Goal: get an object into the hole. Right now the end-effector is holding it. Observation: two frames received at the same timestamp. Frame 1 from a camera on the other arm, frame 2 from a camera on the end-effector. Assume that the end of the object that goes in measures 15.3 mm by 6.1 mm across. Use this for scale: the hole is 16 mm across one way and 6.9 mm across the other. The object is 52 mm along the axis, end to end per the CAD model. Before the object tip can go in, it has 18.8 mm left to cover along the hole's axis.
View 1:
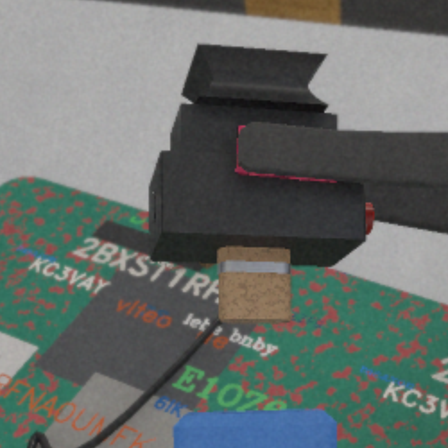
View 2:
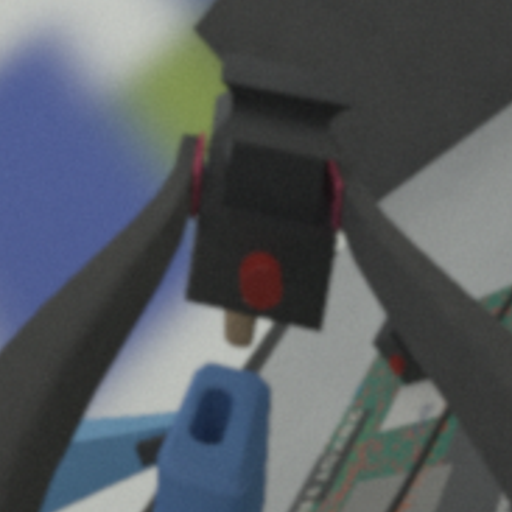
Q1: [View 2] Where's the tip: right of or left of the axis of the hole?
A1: right
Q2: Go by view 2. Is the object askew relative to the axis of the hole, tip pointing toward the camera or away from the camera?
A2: away
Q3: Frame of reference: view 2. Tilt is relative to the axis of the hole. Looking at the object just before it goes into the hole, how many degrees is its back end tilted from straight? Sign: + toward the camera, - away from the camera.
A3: +1.7°
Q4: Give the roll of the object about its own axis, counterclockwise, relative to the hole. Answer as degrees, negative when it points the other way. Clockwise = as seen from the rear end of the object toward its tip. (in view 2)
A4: 12.2
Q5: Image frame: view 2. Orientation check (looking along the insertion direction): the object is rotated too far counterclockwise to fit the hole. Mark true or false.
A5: True
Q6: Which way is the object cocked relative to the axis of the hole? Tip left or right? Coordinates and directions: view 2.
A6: left
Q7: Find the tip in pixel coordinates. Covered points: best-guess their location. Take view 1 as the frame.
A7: (255,321)
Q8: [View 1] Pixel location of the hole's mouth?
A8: (259,412)
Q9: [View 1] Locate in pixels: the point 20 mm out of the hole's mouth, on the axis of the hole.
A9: (256,314)
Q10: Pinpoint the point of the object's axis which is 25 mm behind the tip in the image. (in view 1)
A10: (253,203)
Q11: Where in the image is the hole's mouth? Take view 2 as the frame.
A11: (213,412)
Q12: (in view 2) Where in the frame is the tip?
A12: (238,324)
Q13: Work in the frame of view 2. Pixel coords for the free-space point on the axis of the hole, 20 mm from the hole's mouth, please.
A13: (219,314)
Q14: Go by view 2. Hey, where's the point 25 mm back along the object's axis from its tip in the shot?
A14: (258,206)
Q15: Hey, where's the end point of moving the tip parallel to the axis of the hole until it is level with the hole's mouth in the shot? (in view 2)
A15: (232,417)
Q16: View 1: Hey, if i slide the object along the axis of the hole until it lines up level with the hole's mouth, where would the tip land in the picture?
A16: (257,411)
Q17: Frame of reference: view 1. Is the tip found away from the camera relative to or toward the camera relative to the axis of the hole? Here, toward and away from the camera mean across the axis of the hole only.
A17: away
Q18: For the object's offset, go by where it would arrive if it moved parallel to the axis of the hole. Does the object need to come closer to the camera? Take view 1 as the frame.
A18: Yes.
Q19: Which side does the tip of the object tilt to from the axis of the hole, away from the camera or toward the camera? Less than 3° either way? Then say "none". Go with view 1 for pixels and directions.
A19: toward
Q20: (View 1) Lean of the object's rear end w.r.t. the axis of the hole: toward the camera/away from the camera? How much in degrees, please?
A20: 6.7° away
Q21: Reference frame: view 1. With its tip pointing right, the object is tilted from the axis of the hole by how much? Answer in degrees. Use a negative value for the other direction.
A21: -0.4
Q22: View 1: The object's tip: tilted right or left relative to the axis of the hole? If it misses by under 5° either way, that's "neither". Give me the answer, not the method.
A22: neither
